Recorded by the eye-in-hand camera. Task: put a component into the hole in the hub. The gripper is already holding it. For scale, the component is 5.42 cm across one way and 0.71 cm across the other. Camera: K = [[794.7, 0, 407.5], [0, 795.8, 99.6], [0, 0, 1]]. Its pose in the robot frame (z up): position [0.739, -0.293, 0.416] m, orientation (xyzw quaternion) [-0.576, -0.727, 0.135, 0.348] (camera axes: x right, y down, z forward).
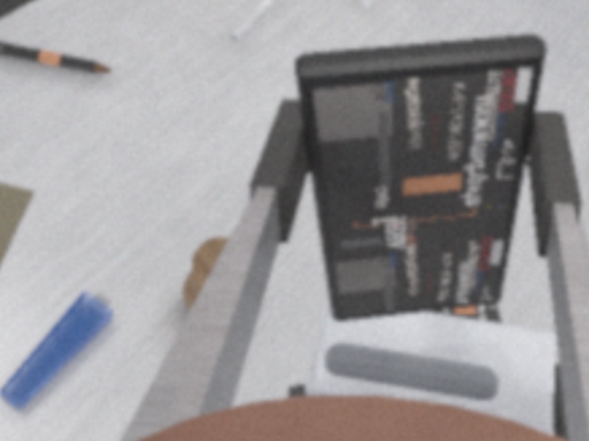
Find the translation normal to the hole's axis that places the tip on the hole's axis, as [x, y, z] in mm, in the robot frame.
[9.3, -0.4, 0.1]
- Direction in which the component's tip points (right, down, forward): [0.00, 0.67, 0.74]
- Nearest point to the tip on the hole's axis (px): [413, 332]
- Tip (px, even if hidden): [416, 305]
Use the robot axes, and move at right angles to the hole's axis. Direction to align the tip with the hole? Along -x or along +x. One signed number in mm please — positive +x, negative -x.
9.3
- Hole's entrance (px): [411, 370]
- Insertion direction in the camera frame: [-0.02, 0.68, 0.73]
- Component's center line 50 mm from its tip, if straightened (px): [421, 213]
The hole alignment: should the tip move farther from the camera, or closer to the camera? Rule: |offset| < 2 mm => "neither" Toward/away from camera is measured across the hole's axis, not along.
Closer
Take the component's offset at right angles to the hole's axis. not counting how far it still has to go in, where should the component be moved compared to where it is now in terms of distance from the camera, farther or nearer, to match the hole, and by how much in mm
nearer, 9.3 mm
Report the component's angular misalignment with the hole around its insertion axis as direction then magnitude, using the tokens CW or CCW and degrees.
CCW 16
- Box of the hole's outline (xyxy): [321, 340, 500, 403]
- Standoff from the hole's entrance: 27.4 mm
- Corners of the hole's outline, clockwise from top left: [329, 340], [500, 368], [497, 403], [321, 373]
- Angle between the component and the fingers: 73°
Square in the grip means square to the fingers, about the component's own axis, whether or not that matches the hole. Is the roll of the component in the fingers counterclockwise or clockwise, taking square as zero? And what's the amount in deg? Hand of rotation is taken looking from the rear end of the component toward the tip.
Counterclockwise, 11°
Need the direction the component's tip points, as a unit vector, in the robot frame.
[0.01, 0.35, -0.94]
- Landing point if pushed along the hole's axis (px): [414, 344]
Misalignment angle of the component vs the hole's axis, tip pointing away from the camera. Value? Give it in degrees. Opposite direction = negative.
1
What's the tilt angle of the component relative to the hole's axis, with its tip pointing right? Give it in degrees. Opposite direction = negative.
1
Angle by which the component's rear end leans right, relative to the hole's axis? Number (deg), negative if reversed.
-1
